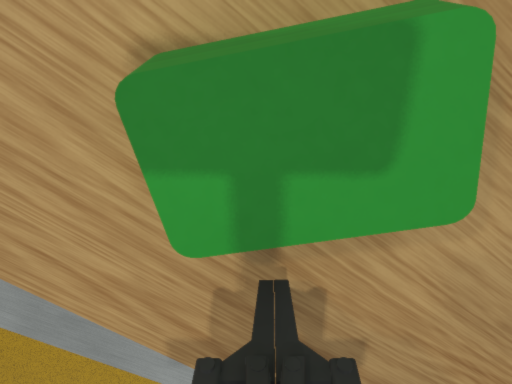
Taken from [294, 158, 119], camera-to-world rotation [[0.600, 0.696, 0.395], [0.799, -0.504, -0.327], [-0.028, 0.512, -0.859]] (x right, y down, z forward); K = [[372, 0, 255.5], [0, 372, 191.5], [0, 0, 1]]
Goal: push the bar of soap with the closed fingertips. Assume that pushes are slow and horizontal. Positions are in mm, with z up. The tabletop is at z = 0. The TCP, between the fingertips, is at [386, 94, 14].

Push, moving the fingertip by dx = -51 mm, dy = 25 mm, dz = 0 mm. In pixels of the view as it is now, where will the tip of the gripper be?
[246, 175]

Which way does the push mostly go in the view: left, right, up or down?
up

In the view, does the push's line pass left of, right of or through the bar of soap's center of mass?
Left of it

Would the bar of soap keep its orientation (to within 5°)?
No.
